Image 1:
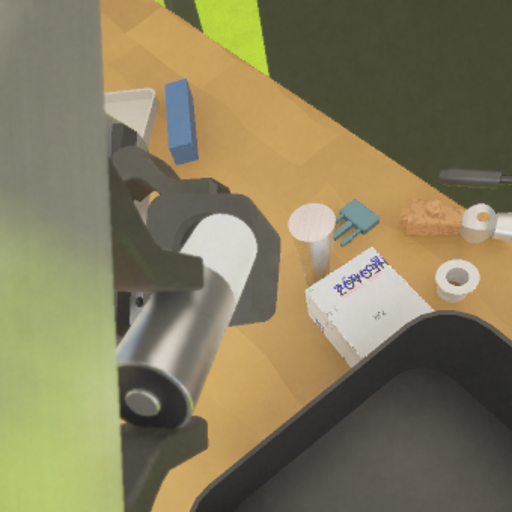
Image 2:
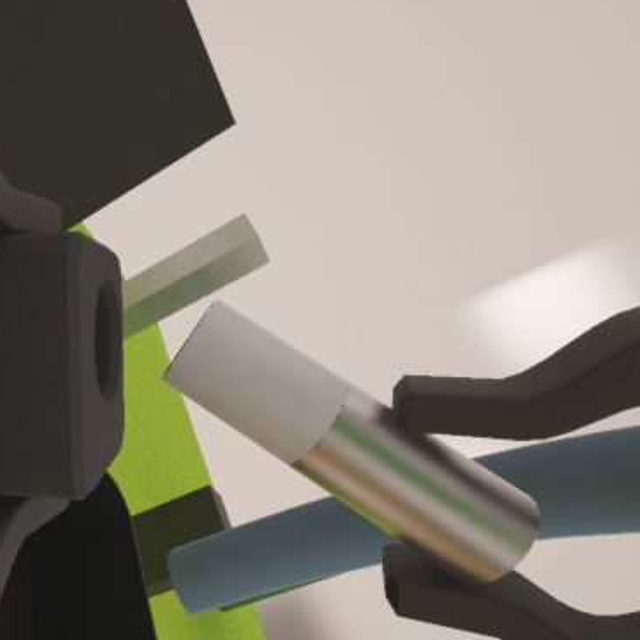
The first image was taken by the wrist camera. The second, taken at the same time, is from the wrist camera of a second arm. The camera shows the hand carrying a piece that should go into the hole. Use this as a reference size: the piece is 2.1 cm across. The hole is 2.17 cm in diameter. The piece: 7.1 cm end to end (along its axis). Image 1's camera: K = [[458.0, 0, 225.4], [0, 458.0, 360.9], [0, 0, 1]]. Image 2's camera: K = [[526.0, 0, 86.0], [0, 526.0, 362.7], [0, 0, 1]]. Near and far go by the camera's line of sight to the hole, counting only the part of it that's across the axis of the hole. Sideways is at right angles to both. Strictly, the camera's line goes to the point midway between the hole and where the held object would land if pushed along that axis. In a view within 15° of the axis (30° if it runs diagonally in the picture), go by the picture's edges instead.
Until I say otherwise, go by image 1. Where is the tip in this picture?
[224, 245]
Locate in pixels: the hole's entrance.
[206, 249]
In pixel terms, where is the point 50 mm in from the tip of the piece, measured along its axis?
[174, 341]
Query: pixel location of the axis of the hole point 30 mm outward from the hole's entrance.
[177, 236]
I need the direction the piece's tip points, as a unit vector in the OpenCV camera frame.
[0.24, -0.64, 0.73]
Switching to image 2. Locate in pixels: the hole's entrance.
[109, 341]
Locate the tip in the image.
[188, 338]
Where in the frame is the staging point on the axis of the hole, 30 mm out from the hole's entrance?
[265, 339]
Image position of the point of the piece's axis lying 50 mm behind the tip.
[399, 477]
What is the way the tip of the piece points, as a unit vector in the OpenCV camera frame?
[-0.81, -0.56, 0.15]
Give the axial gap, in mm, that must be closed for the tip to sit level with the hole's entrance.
15.1 mm
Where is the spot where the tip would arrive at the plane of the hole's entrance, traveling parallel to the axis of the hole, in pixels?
[118, 339]
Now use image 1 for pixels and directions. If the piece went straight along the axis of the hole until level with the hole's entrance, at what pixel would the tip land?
[235, 251]
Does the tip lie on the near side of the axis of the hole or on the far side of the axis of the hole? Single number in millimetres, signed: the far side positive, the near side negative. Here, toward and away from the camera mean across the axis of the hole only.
-9.8
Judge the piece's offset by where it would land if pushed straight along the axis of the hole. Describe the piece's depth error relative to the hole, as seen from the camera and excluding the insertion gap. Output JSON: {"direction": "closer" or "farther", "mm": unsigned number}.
{"direction": "closer", "mm": 9.8}
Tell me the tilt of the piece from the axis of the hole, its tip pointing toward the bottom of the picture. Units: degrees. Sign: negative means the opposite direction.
-31
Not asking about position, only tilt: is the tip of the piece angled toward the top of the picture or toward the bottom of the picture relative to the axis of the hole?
up
